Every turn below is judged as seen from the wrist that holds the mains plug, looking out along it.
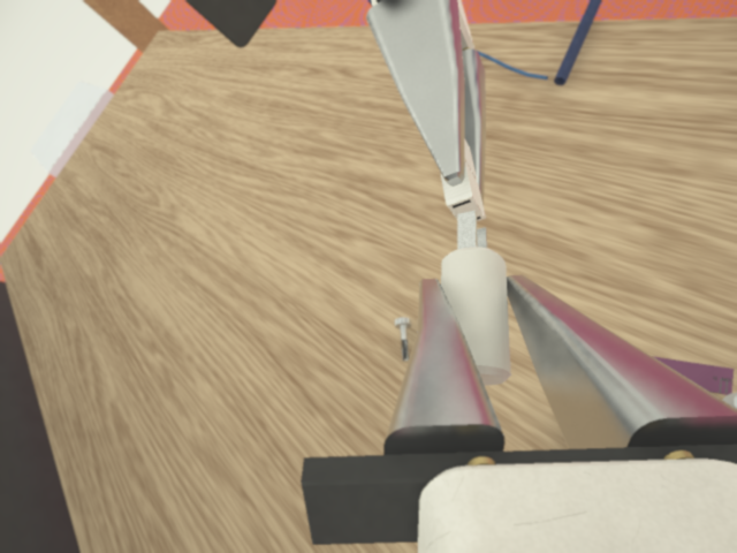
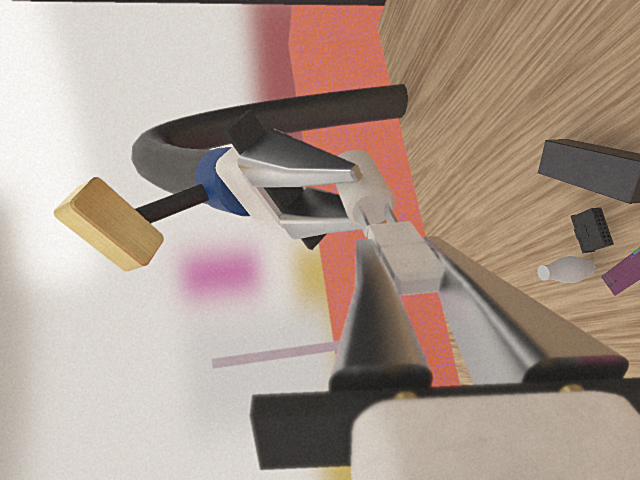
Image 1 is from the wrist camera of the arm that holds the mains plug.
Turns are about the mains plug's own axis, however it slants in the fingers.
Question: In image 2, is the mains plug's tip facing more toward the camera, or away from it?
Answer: toward

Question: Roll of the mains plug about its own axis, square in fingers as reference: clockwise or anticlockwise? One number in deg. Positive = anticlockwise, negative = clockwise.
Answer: 29.0

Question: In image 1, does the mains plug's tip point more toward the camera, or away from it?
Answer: away

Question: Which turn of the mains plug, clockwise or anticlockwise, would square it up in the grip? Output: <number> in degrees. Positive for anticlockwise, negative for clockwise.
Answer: -29.0
